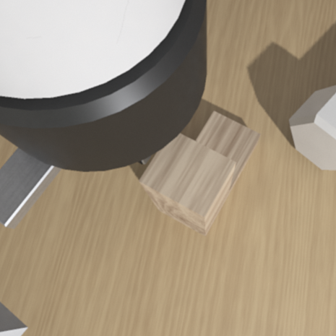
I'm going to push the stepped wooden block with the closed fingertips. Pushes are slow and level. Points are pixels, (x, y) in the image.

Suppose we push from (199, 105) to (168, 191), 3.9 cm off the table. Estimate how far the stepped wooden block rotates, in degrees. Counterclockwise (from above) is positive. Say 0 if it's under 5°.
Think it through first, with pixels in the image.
In the image, it goes mostly down.
The center of mass is at (199, 180). Projected to the push's height, it's at (198, 171).
The push's line passes left of the center of mass.
Pushing down, left of the center of mass, turns it counterclockwise.
Answer: 33
